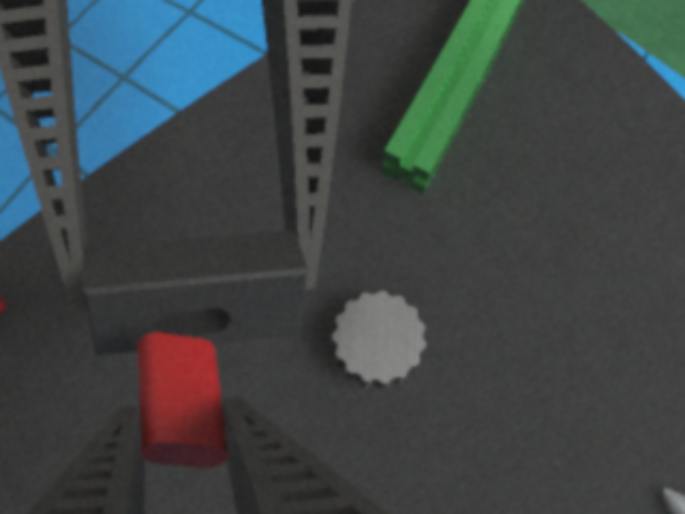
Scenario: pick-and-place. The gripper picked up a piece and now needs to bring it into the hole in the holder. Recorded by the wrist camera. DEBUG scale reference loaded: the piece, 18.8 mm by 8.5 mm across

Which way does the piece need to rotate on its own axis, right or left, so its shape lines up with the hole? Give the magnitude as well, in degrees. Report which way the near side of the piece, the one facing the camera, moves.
18° left
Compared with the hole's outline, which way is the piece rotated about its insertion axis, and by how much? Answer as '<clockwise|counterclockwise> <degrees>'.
clockwise 18
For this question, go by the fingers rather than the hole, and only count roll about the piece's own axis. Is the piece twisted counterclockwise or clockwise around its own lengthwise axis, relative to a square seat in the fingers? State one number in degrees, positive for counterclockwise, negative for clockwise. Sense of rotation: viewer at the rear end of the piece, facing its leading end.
-18
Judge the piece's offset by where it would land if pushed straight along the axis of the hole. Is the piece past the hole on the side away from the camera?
No
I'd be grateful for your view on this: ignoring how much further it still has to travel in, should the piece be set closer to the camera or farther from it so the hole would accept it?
farther
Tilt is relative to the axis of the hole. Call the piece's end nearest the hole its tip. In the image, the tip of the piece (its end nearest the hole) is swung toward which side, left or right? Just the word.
right
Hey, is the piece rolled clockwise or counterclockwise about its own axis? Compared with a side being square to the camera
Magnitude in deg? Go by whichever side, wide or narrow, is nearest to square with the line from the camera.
18° clockwise
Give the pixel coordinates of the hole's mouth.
(193, 322)
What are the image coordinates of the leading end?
(176, 348)
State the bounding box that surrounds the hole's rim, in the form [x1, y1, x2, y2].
[155, 308, 230, 337]
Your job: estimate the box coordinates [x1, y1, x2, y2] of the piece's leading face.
[138, 333, 214, 362]
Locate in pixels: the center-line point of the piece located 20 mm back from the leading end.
(181, 414)
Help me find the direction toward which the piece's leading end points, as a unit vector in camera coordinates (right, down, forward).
[-0.07, -0.70, 0.71]
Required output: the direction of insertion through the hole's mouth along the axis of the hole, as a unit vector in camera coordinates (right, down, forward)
[-0.10, -0.71, 0.69]
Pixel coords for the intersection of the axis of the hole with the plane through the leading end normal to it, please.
(197, 353)
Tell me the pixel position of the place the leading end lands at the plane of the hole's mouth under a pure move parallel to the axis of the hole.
(172, 317)
